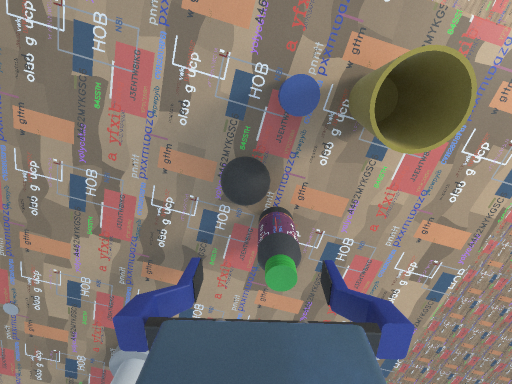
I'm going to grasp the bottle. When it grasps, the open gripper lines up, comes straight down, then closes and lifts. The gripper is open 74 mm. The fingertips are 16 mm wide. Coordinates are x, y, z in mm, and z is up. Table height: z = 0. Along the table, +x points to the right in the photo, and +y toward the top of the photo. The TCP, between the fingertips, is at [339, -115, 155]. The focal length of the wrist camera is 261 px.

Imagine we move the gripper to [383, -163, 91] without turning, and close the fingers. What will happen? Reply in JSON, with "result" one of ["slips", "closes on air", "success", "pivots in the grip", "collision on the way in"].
{"result": "collision on the way in"}

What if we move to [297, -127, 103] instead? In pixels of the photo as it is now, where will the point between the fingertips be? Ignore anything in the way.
[211, 240]

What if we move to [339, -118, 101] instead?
[262, 230]

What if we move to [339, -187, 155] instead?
[261, 351]

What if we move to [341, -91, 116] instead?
[265, 208]

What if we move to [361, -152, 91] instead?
[286, 259]

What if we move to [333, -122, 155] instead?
[252, 278]

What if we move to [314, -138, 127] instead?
[229, 270]

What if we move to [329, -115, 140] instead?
[246, 255]
